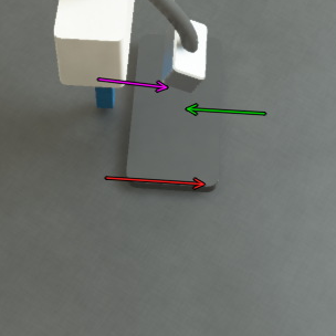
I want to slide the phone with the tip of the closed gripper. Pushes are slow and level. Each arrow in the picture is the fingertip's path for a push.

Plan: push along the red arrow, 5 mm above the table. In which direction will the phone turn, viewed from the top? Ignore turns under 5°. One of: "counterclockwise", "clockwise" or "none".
counterclockwise

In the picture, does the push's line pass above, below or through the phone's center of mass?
Below it

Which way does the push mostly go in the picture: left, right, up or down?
right

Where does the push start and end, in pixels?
From [106, 177] to [203, 184]
